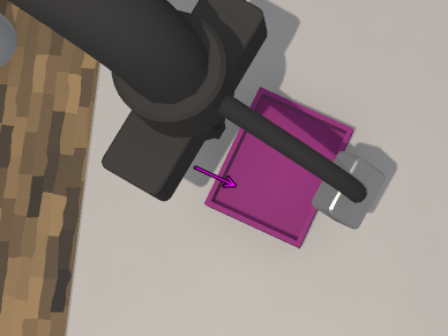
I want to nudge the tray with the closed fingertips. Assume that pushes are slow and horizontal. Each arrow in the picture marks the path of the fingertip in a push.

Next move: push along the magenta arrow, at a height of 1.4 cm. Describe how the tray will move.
It slides, and turns counterclockwise by about 15° (seen from above).
